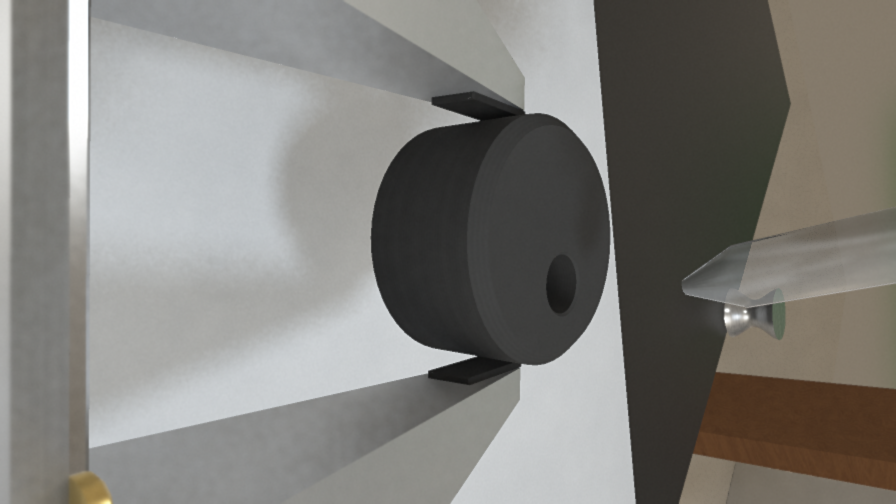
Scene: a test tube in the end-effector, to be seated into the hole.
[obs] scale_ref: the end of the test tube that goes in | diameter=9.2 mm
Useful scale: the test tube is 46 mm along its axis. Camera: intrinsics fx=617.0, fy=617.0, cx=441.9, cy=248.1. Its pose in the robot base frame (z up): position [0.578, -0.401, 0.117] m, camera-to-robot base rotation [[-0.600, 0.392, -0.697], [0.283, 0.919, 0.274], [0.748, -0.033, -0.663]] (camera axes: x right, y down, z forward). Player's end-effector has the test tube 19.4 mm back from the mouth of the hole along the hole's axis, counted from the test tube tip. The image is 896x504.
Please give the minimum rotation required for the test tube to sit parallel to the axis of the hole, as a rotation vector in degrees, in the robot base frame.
[-14, 4, 0]

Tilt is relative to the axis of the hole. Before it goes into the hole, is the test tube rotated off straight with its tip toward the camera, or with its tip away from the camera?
It's rotated with its tip away from the camera.

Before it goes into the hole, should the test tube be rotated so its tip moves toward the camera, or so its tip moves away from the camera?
It should be rotated so its tip moves toward the camera.

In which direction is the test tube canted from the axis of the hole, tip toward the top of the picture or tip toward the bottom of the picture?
Down

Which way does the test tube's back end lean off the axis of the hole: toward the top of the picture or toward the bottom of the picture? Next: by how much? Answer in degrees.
Up, 15 degrees

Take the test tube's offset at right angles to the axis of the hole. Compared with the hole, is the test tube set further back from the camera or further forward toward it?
Further back

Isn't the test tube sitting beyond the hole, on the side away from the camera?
Yes

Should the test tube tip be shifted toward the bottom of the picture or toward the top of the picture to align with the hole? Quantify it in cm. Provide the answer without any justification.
Down, 0.08 cm

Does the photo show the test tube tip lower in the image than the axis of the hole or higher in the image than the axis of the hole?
Higher

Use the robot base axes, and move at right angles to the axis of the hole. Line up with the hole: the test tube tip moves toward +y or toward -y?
-y
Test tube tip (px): [685, 287]
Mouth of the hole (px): [563, 284]
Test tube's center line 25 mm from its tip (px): [877, 248]
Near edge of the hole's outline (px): [547, 283]
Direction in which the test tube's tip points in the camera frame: [-0.70, 0.24, 0.67]
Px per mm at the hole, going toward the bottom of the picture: 5.9
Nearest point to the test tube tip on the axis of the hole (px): [677, 291]
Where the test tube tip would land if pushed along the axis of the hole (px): [572, 280]
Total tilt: 15 degrees
